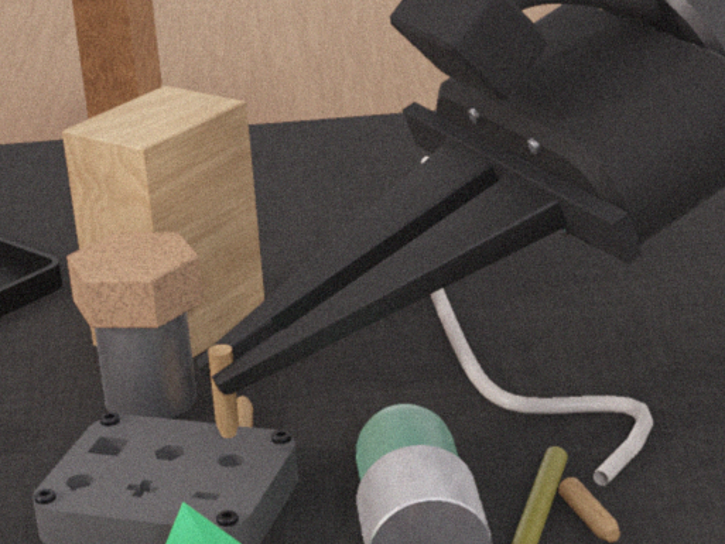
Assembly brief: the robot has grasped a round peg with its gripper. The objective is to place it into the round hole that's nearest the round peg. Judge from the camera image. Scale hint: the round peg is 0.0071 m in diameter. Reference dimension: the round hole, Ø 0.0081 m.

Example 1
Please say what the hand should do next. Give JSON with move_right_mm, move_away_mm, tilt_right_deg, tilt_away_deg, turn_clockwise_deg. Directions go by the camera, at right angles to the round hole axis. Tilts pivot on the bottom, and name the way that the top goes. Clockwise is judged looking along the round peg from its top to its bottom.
{"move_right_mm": 0.0, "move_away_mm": 0.5, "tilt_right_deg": 0, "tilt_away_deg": 0, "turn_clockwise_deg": 0}
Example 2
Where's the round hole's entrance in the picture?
(231, 459)
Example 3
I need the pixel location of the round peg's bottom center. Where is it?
(228, 434)
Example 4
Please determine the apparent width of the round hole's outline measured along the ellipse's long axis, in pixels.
26
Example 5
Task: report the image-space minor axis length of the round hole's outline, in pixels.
13
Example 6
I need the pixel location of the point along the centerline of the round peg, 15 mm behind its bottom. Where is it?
(224, 392)
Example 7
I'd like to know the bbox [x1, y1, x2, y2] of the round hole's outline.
[218, 452, 244, 466]
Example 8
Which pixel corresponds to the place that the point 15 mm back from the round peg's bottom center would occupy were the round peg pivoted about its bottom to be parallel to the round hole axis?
(224, 392)
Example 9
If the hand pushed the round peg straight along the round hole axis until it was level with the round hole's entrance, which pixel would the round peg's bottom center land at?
(231, 460)
